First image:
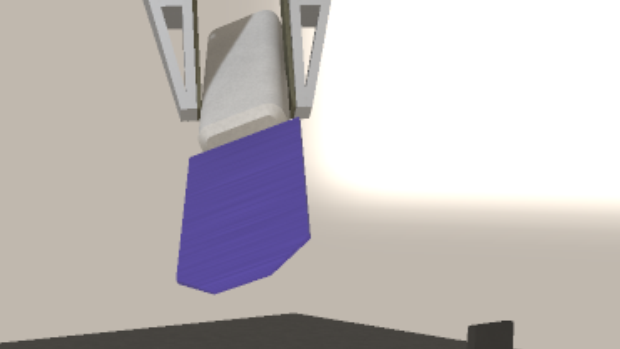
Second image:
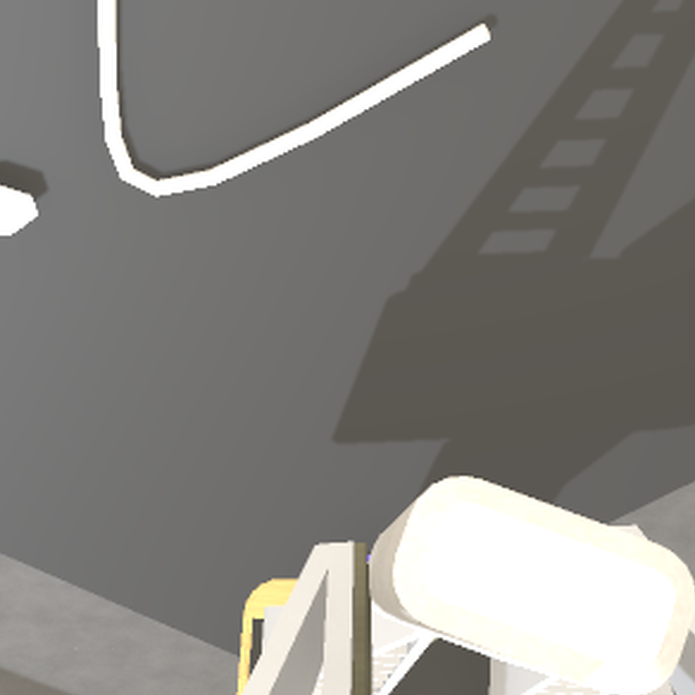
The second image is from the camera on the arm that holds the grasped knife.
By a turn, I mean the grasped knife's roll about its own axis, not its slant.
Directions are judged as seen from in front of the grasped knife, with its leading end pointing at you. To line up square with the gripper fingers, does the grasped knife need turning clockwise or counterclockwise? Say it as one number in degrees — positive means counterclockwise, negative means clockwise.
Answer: -24
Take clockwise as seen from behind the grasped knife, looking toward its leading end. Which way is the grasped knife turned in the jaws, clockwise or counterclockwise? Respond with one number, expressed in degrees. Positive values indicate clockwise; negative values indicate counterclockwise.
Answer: 24
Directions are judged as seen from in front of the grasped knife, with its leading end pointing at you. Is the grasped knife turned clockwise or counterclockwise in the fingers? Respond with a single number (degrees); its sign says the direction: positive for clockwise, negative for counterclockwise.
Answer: -24
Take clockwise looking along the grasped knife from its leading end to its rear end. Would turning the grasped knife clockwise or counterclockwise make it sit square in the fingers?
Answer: clockwise
